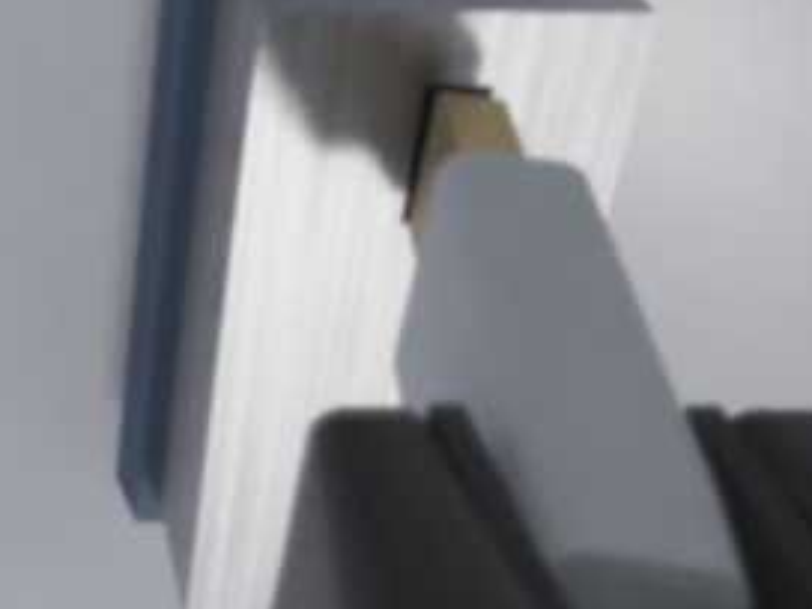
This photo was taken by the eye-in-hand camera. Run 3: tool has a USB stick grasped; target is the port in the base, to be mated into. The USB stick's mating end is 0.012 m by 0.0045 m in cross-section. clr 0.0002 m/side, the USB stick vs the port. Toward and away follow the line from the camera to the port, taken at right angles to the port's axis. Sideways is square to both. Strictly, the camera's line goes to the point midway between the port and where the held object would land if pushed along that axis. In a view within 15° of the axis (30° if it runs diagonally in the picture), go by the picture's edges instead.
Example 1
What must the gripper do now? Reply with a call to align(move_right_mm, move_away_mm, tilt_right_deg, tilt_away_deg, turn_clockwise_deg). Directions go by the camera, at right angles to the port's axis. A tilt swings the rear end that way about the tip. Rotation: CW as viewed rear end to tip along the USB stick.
align(-0.3, 1.2, 7, 5, -2)
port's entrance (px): (446, 156)
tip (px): (455, 166)
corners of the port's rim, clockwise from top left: (425, 83), (495, 84), (466, 226), (399, 225)
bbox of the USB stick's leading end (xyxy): [406, 89, 507, 239]
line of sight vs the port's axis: 39°
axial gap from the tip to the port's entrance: 2.8 mm
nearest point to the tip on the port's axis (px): (458, 180)
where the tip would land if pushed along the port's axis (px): (443, 142)
